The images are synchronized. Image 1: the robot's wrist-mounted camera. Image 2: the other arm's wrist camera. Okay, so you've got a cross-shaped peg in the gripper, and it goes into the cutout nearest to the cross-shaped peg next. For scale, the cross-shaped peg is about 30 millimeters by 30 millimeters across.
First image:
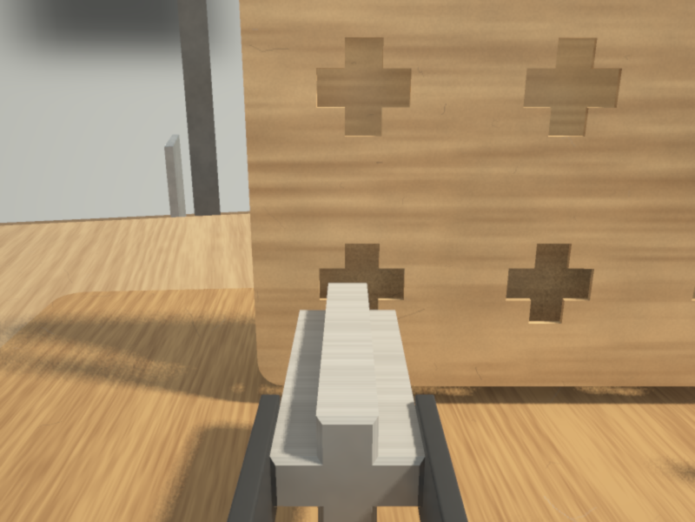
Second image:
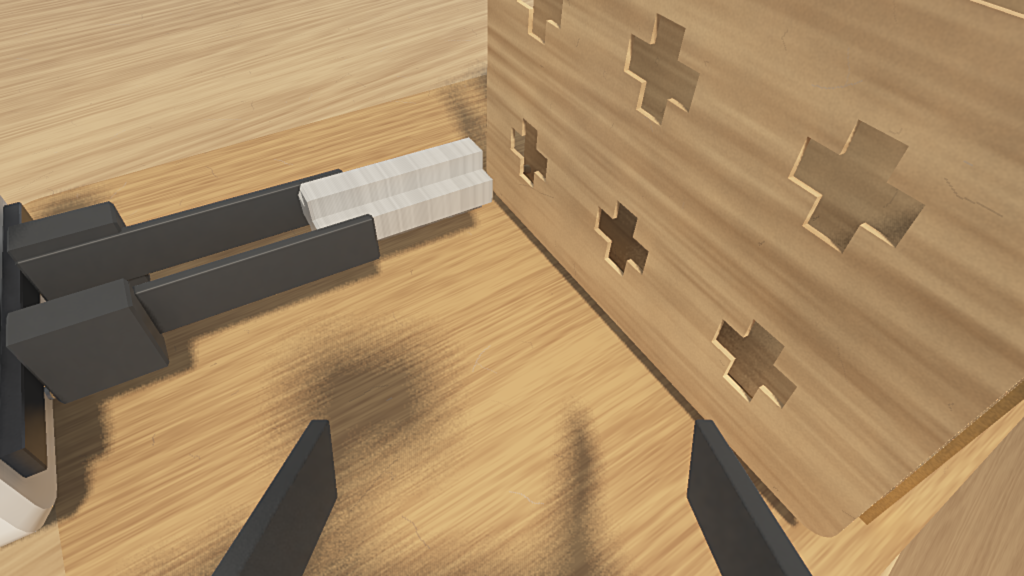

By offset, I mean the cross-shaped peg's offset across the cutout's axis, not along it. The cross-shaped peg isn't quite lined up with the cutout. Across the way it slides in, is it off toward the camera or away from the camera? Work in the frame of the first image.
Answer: away
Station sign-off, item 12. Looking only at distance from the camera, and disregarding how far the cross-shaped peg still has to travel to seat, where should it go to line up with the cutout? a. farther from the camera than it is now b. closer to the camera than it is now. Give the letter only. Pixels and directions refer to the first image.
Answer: b
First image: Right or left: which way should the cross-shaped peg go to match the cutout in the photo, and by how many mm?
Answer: Right, 5 mm
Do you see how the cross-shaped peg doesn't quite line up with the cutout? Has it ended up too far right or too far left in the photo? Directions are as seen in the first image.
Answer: It's ended up too far left.
